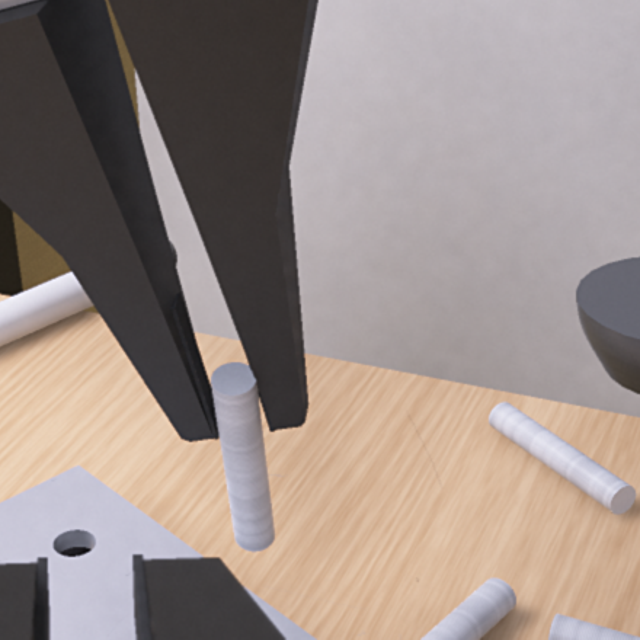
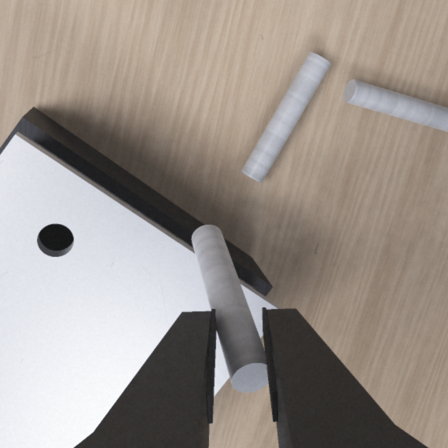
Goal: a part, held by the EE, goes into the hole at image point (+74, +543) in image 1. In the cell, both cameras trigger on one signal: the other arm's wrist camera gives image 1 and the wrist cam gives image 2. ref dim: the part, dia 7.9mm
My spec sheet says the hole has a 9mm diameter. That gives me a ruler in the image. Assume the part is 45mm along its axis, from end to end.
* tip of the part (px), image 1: (254, 534)
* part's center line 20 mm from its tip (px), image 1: (245, 469)
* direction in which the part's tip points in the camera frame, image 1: [0.18, 0.74, 0.64]
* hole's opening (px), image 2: (55, 240)
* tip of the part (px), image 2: (206, 237)
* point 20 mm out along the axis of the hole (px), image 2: (48, 272)
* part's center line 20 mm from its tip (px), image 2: (223, 289)
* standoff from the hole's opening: 6.5 mm
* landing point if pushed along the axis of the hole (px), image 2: (202, 229)
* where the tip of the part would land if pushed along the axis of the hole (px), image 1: (256, 561)

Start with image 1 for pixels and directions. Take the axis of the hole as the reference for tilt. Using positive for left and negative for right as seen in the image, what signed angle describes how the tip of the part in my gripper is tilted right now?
-4°

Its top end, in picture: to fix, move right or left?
right

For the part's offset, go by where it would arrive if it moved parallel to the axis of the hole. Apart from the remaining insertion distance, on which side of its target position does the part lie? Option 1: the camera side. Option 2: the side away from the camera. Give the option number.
1

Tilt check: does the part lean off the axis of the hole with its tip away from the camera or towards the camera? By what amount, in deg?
15 deg away

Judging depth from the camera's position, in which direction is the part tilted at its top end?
Toward the camera's position
